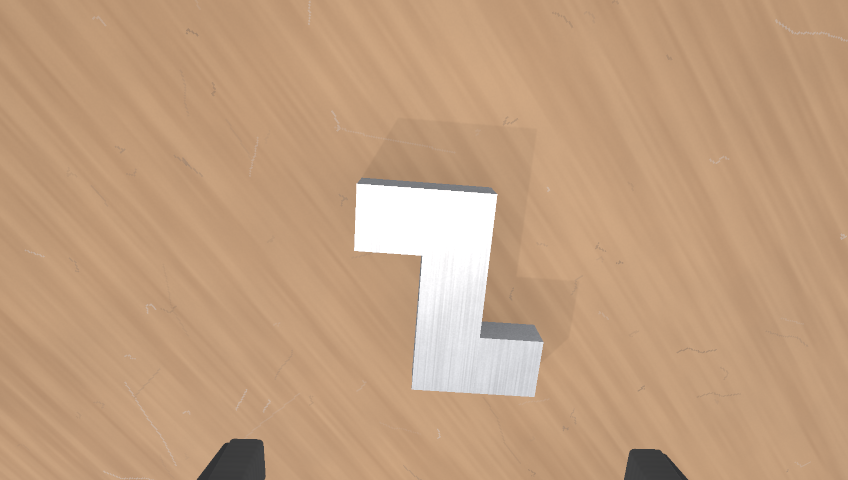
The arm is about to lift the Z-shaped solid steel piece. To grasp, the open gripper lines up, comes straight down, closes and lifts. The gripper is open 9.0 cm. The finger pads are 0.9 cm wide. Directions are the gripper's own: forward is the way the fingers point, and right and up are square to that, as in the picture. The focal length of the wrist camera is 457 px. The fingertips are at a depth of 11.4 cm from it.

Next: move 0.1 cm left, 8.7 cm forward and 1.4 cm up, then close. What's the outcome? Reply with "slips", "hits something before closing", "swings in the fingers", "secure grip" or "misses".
misses

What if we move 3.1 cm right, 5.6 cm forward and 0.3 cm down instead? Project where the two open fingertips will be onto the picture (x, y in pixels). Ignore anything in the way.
(400, 356) and (641, 363)

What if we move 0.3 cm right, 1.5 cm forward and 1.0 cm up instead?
(291, 390) and (618, 399)
